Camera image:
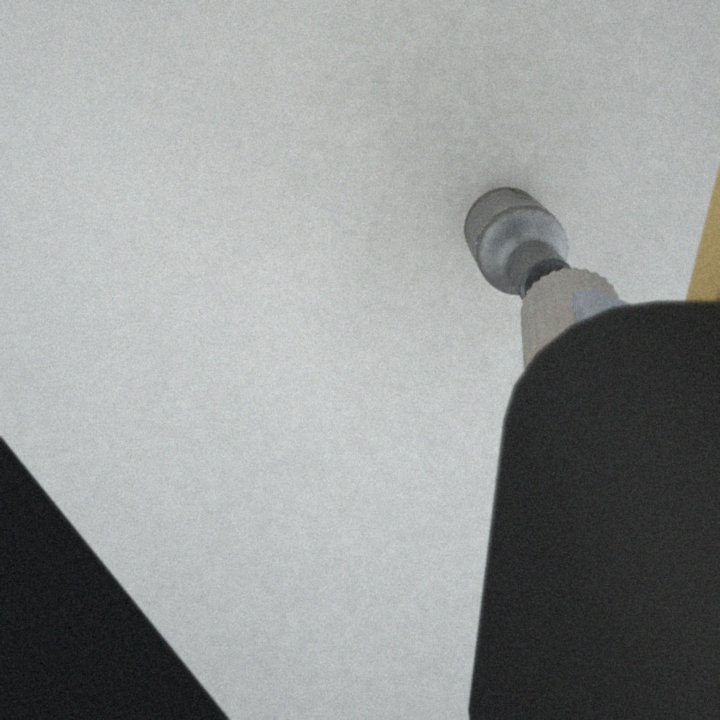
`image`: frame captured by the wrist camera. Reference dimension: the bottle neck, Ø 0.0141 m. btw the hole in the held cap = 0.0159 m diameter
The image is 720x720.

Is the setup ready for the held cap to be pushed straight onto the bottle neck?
Not yet. Swing the held cap's rear end 10° right and 7° toward the top of the picture, pivoting on its leading end. Then slide it straight on.

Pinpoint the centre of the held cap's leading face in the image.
(569, 310)

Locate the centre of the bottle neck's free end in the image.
(547, 286)

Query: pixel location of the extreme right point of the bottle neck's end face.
(576, 286)

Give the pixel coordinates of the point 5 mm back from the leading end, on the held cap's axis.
(571, 322)

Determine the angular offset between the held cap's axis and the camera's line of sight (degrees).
29°

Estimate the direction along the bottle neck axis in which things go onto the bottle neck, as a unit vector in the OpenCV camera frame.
[0.02, -0.45, 0.89]

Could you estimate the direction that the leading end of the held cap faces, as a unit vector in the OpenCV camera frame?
[0.18, -0.54, 0.82]

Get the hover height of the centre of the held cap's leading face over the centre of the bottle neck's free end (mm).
18 mm

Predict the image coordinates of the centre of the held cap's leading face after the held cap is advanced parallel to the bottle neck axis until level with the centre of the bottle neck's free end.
(548, 284)

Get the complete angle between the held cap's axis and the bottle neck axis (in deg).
12°
